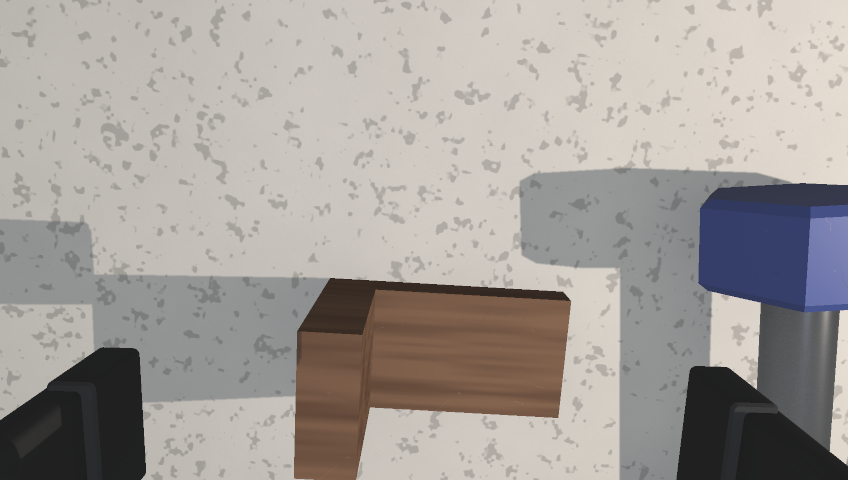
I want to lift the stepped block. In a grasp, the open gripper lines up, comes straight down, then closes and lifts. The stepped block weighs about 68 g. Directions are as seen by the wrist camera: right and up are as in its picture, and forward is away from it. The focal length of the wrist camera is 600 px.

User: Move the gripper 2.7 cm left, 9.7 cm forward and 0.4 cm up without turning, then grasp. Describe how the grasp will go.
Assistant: It's held firmly, and lifts cleanly.

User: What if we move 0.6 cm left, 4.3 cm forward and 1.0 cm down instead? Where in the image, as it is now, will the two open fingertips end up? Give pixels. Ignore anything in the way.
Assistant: [197, 402] and [591, 415]

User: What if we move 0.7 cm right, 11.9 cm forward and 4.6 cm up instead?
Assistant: [303, 209] and [569, 217]
